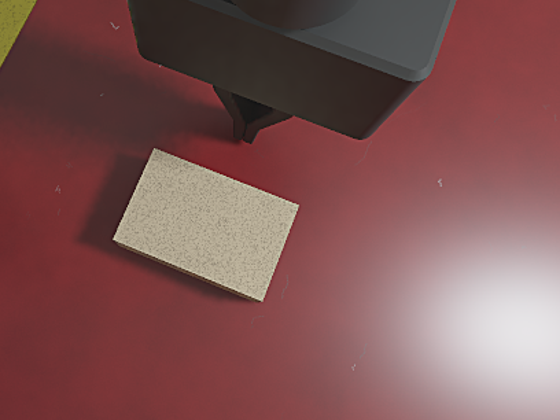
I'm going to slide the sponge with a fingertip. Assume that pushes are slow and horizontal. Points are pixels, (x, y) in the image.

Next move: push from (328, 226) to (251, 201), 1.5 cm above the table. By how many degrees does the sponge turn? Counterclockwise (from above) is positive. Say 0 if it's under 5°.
12
